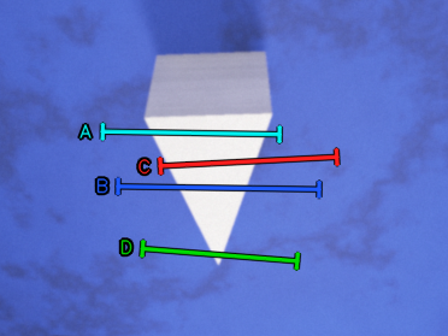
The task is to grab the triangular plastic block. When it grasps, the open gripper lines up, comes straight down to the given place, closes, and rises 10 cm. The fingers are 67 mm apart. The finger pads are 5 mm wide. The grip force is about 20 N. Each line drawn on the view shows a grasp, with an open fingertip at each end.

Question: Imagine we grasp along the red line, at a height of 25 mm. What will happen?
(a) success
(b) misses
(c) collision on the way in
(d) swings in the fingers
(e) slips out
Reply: a
